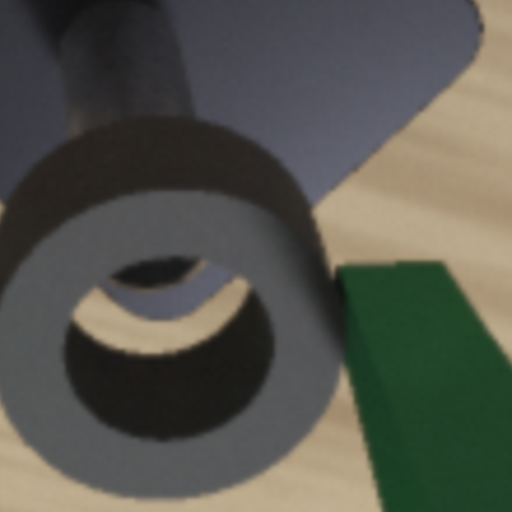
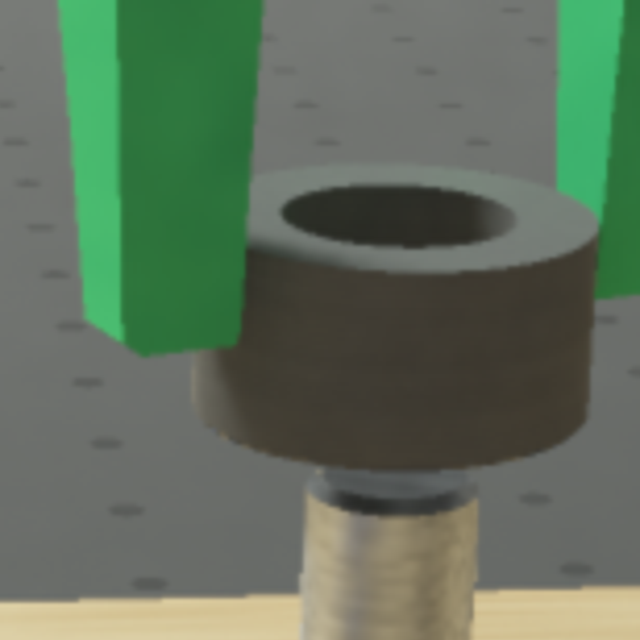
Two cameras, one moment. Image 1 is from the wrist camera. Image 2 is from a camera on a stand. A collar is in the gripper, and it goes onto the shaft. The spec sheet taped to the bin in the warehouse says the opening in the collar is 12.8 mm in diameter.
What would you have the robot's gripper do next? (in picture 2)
It's lined up and straight, so slide it straight on.
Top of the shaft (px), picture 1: [149, 234]
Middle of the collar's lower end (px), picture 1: [154, 266]
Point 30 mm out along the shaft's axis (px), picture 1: [188, 481]
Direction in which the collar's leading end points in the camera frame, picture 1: [-0.02, -0.39, 0.92]
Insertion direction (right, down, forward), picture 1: [-0.02, -0.39, 0.92]
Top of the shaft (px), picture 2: [393, 474]
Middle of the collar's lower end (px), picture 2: [391, 408]
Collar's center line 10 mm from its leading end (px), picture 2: [399, 233]
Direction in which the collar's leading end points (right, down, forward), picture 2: [-0.08, 0.97, 0.24]
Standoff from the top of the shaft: 4 mm
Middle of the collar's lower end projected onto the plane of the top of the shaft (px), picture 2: [388, 472]
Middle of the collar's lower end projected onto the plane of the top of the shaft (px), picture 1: [150, 240]
